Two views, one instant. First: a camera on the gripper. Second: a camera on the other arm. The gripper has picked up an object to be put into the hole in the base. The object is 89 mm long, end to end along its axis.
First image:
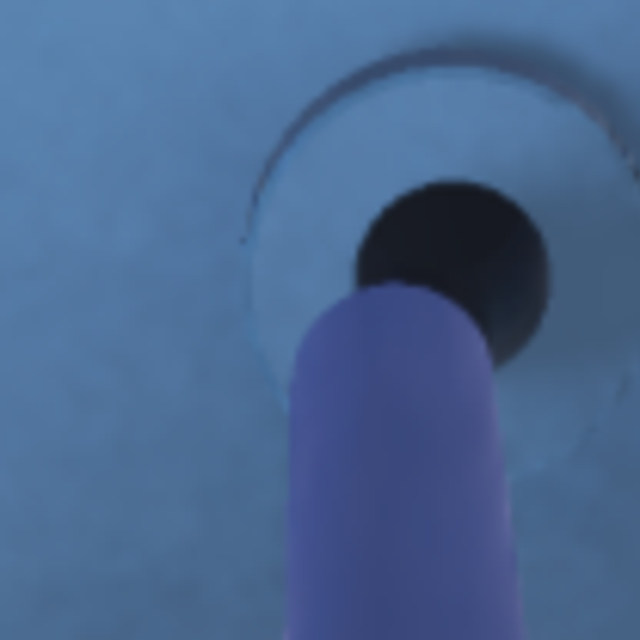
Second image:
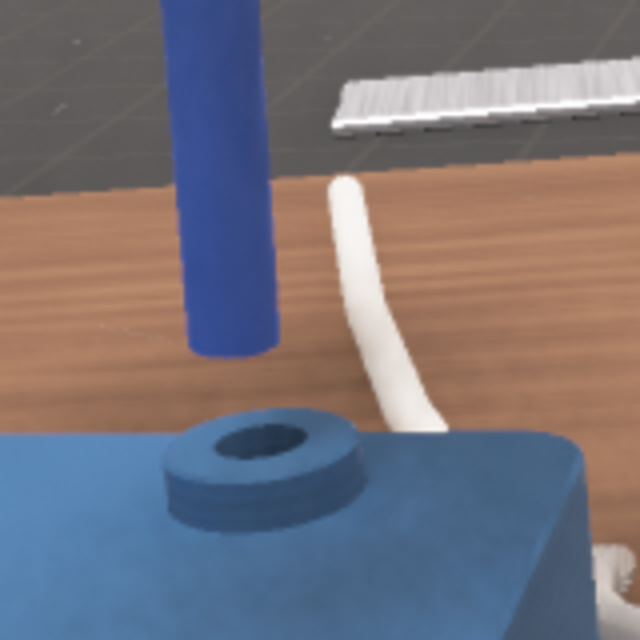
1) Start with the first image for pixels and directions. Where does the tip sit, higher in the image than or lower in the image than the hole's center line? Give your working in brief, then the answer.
Tip at (392, 385), hole at (451, 280)
Gap along the axis ≈ 10.2 mm
Pushed straight in, it lands at (389, 321)
Its miss has a component of 40.4 px down in the image
Scale that way ≈ 25.17 px/mm
Offset = 40.4 / 25.17 = 1.6 mm
So: lower
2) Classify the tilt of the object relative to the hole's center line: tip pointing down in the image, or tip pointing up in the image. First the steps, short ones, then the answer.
Tip at (392, 385)
20 mm back along its center line: (402, 591)
If it were straight, that would be at (399, 538)
The difference has a component of 53.9 px down in the image
At about 31.12 px/mm, that's 53.9 / 31.12 = 1.7 mm
Its tail end leans asin(1.7 / 20) = 5° that way, so its tip points up in the image
So: up
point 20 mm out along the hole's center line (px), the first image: (466, 407)
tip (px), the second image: (234, 341)
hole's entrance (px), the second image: (260, 441)
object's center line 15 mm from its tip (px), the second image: (222, 169)
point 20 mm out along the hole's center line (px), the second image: (231, 218)
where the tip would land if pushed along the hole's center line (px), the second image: (249, 454)
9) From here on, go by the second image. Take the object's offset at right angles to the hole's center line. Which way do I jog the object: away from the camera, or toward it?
away
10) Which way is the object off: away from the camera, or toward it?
toward
